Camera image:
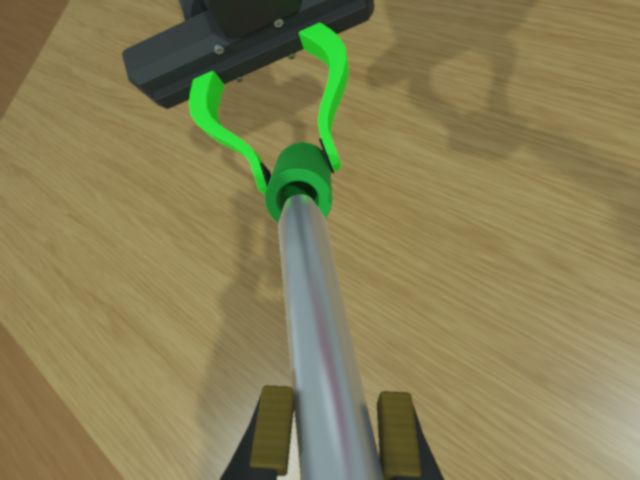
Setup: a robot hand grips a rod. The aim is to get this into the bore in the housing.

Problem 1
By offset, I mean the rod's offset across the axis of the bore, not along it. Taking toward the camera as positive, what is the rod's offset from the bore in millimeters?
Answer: 5 mm
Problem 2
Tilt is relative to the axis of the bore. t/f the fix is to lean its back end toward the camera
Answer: true
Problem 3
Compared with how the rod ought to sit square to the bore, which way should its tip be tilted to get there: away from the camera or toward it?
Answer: Away from the camera
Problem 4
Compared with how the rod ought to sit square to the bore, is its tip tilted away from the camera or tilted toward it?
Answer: Toward it
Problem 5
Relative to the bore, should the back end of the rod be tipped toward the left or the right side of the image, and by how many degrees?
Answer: Toward the left side, 11 degrees
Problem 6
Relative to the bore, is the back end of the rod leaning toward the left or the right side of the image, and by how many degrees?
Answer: Toward the right side, 11 degrees
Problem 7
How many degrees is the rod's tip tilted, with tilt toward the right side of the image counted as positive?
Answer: -11°
